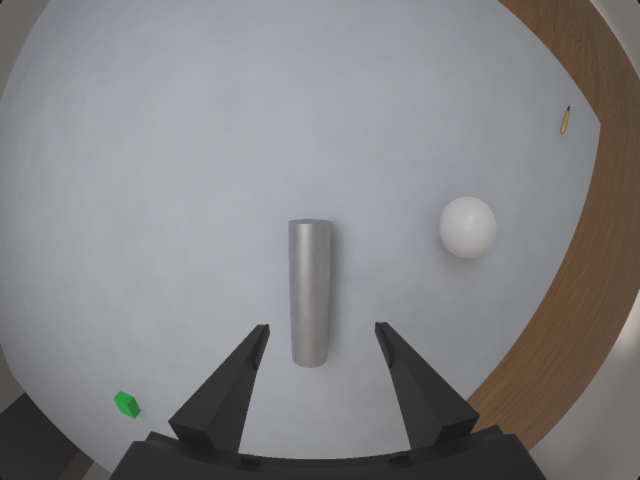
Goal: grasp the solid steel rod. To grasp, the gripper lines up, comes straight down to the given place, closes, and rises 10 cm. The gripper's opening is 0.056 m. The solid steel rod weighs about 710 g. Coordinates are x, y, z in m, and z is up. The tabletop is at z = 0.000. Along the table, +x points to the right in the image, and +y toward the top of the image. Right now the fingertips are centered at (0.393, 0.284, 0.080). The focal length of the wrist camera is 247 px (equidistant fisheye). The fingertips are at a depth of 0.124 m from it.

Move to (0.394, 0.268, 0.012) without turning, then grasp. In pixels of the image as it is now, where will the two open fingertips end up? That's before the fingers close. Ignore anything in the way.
(286, 303) and (355, 301)

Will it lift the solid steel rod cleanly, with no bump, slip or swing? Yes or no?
Yes

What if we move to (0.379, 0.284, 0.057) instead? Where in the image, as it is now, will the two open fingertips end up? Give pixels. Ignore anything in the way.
(254, 308) and (344, 308)

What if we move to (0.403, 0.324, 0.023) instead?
(294, 237) and (373, 235)

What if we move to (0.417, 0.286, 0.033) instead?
(314, 293) and (392, 290)

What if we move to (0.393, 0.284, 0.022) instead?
(284, 288) and (358, 287)

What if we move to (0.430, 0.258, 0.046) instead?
(334, 335) and (410, 330)

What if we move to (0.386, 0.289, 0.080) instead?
(255, 320) and (361, 320)

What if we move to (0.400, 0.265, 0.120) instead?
(274, 409) and (401, 403)

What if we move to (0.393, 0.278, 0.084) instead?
(269, 341) and (375, 339)
